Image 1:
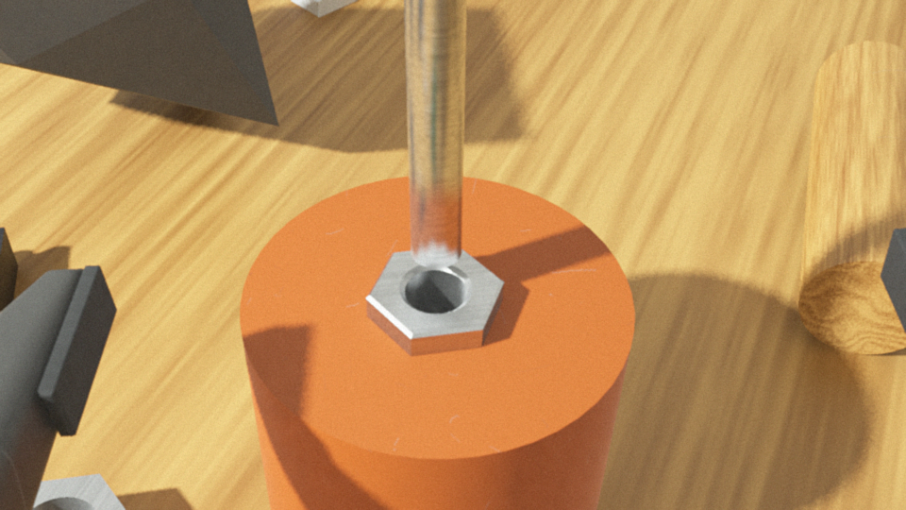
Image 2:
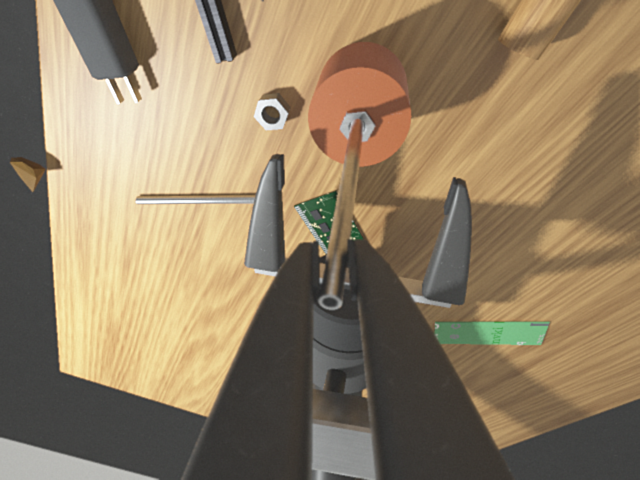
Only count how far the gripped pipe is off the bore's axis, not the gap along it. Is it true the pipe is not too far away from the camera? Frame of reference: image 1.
No
